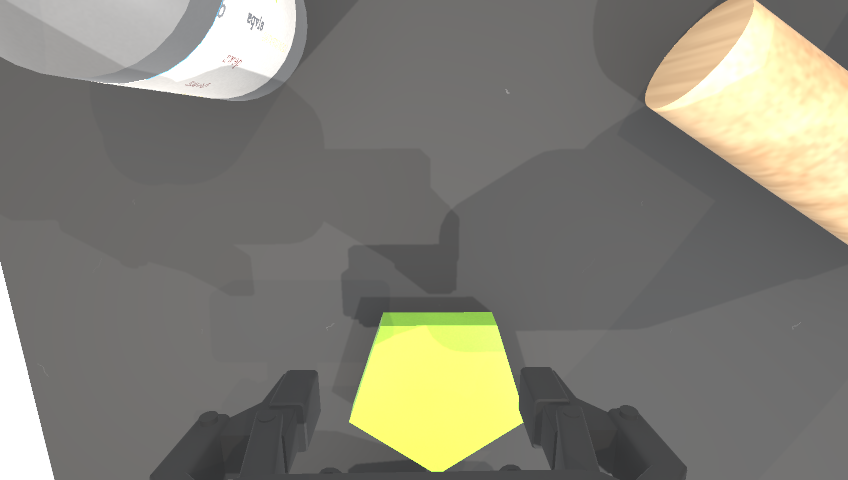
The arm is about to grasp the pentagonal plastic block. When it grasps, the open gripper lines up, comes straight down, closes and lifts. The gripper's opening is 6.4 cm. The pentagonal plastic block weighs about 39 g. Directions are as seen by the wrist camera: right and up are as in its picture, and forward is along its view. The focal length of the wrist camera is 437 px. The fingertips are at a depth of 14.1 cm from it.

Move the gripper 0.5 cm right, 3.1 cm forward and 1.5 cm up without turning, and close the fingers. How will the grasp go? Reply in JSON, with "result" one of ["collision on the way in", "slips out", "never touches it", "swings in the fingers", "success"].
{"result": "success"}
